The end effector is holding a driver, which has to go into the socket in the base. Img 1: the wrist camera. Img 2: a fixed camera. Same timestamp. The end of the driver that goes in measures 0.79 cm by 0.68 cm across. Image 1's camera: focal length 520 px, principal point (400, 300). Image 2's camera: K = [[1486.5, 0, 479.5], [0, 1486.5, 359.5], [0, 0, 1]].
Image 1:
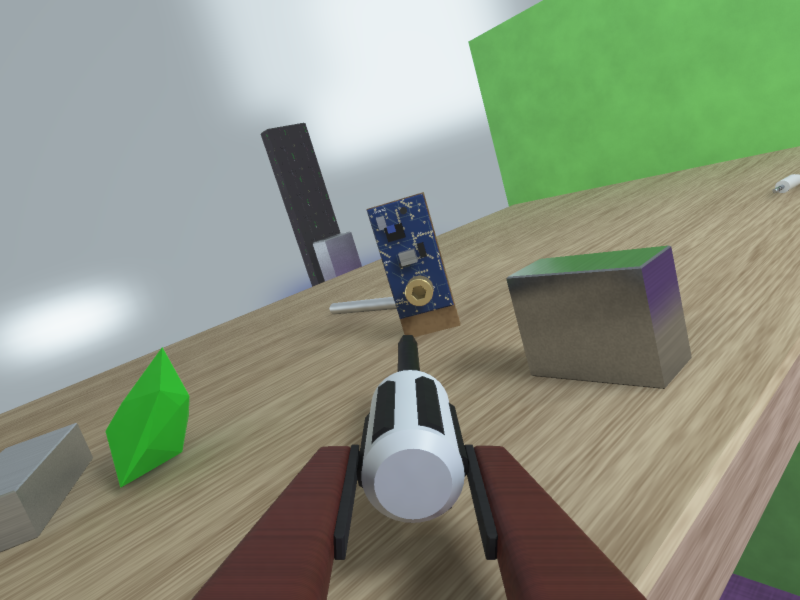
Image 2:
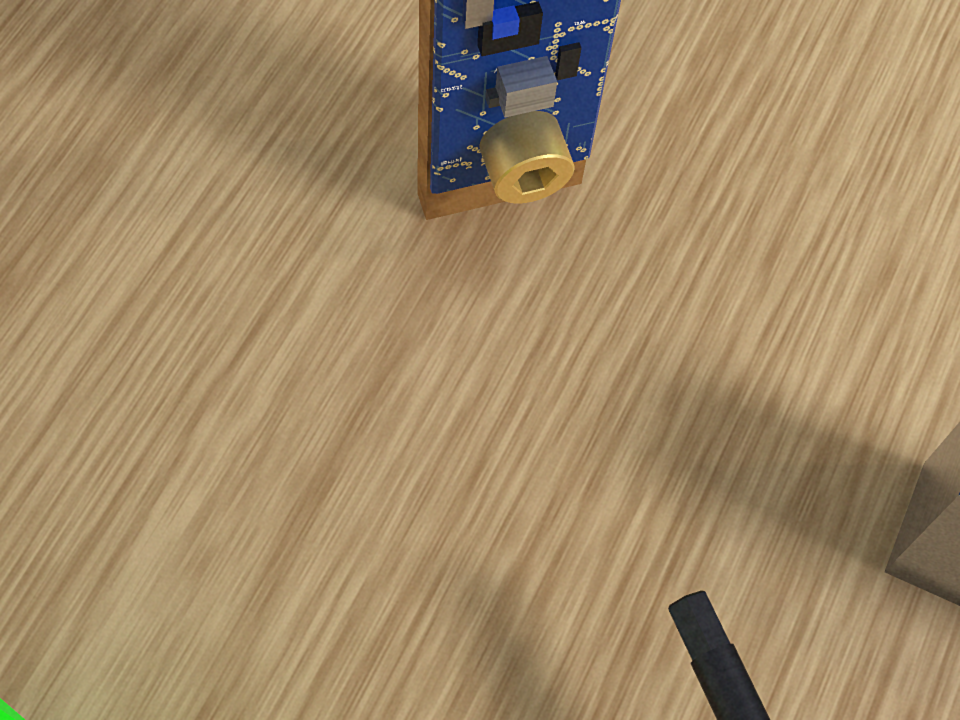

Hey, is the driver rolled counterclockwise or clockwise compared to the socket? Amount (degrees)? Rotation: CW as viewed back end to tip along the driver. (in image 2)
Clockwise, 16°
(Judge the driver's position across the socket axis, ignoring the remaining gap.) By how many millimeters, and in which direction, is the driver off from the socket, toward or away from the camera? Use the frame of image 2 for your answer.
1 mm away from the camera
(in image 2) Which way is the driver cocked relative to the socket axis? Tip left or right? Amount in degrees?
Left, 6°
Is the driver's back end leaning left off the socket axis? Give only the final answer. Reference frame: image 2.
No
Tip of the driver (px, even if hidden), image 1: (407, 342)
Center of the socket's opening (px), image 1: (418, 292)
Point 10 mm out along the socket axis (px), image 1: (417, 296)
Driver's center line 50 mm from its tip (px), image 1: (409, 387)
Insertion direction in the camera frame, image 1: [0.10, -0.24, 0.97]
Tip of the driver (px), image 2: (686, 599)
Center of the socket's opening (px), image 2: (535, 180)
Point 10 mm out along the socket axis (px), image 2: (551, 224)
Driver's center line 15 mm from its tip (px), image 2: (725, 681)
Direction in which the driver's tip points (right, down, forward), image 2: [-0.38, -0.84, 0.39]
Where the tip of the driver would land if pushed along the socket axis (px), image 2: (535, 185)
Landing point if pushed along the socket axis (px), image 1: (419, 295)
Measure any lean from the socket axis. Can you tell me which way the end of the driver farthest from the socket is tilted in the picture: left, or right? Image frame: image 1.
Right
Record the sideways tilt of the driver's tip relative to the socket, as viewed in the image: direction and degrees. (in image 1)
Left, 5°
